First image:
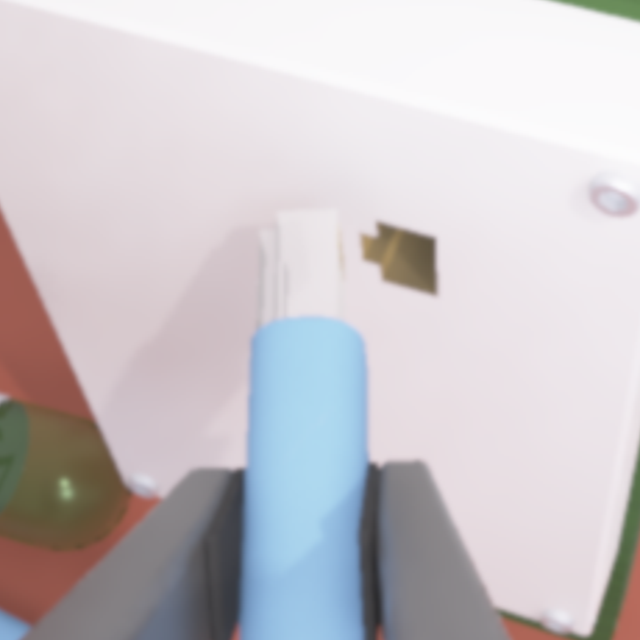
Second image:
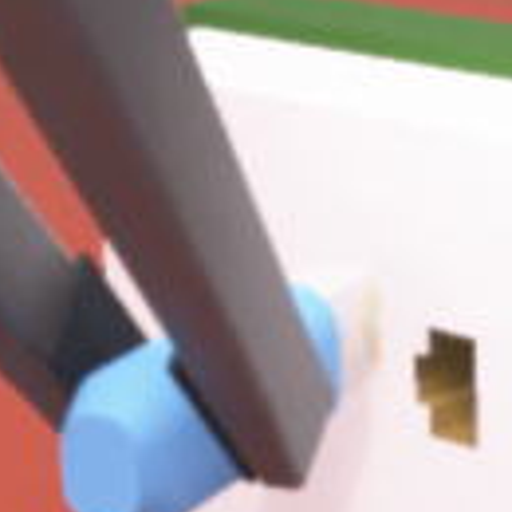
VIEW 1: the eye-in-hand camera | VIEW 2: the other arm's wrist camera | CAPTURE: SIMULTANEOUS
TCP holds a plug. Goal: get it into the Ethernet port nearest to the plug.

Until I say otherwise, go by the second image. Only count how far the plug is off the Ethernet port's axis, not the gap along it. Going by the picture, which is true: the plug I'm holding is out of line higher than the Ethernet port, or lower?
higher
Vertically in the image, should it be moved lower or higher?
Lower
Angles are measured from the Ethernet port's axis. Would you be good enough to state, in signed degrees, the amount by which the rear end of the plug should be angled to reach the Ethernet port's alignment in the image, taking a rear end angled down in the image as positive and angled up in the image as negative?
-8°
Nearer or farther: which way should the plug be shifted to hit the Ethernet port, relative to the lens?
Nearer
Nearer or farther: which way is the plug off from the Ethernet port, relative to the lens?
Farther
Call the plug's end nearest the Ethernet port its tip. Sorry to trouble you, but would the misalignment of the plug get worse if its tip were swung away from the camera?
Yes
